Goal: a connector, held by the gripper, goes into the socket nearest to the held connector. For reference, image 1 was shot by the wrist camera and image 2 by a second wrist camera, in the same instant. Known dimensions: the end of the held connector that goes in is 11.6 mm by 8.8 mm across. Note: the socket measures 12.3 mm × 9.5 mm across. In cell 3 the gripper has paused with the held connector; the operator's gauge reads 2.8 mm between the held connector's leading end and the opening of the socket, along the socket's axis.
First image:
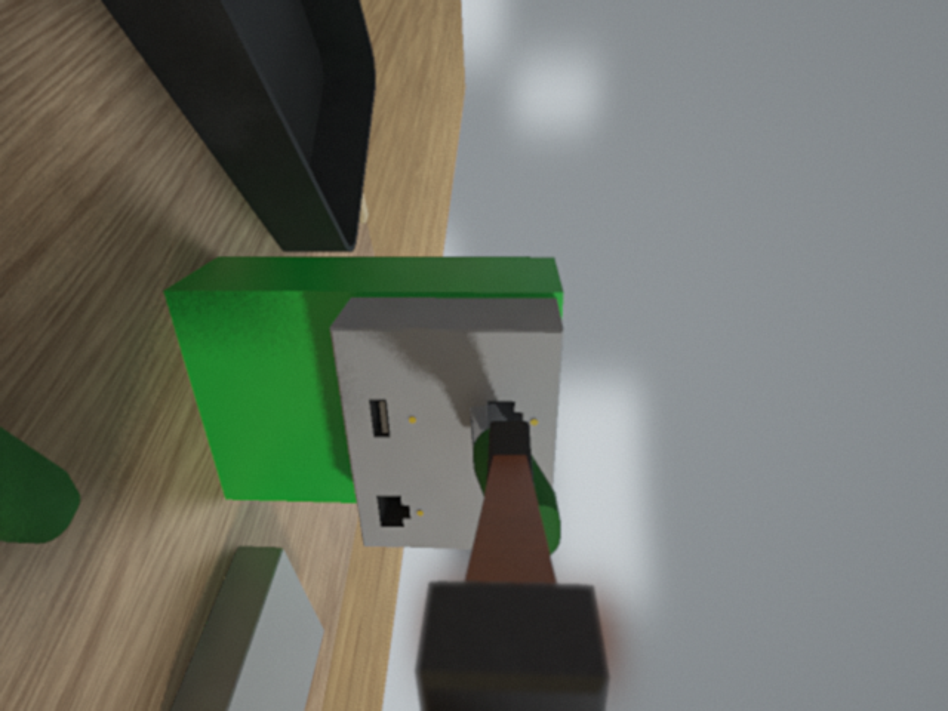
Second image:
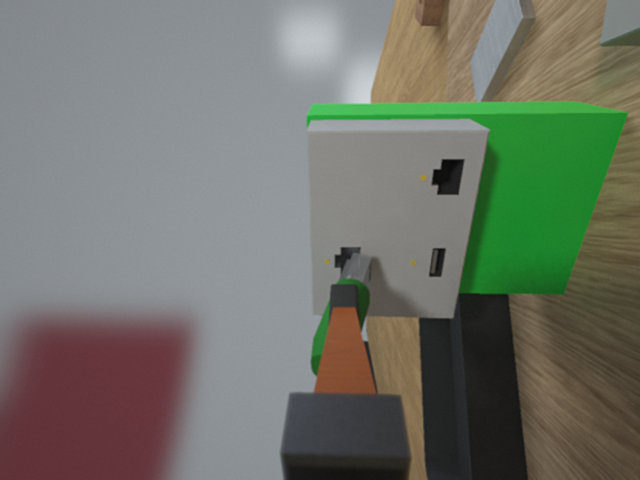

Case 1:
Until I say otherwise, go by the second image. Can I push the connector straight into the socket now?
No. Swing the connector's back end 15 degrees right and 8 degrees to the near side, pivoting on its tip. Shift the connector 4.3 mm left and 0.6 mm to the near side. Then slide it straight in.
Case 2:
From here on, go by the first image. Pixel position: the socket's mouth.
(500, 421)
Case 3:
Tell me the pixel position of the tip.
(483, 426)
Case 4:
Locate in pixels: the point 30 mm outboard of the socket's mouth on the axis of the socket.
(498, 502)
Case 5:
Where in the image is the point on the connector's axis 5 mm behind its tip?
(487, 435)
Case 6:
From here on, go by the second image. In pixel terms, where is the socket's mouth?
(350, 261)
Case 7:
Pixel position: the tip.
(362, 266)
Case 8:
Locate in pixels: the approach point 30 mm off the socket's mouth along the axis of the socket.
(352, 313)
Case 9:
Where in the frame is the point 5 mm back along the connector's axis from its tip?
(359, 275)
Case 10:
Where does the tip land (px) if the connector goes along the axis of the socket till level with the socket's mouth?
(362, 262)
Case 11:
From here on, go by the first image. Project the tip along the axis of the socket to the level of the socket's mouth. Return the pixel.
(483, 419)
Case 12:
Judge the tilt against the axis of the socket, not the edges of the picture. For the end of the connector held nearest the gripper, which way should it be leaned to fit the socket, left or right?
left
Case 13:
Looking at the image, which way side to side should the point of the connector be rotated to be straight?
Right
